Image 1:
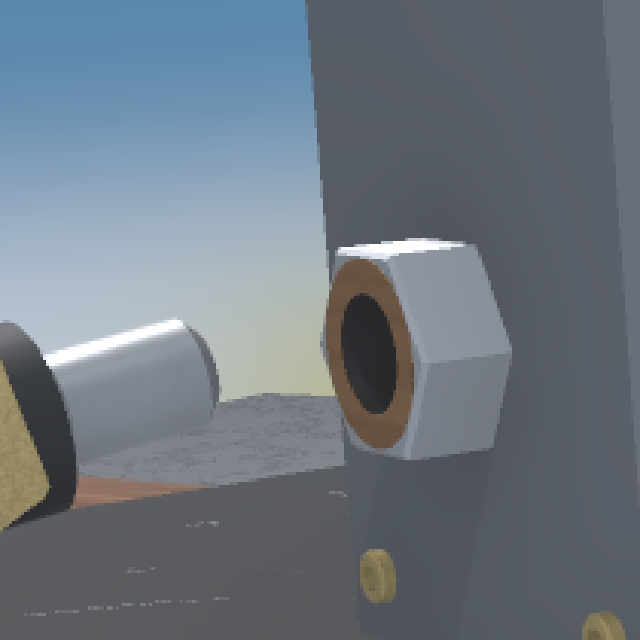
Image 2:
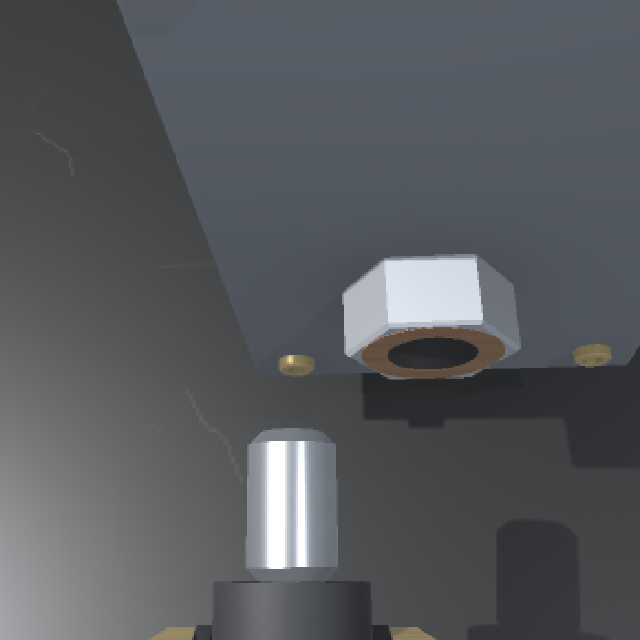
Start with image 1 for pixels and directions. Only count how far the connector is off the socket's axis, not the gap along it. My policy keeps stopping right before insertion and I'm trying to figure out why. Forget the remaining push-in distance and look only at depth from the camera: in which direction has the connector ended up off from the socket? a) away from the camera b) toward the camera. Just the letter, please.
a
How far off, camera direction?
15 mm too far from the camera.
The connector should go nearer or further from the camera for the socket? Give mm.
Nearer, 15 mm.
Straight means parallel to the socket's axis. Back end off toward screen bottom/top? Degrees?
Toward screen bottom, 8°
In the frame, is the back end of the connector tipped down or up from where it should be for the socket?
down
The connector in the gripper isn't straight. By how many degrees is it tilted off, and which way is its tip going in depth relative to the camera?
2°, tip toward the camera
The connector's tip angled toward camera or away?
toward
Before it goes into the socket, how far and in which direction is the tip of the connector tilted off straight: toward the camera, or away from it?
2° toward the camera
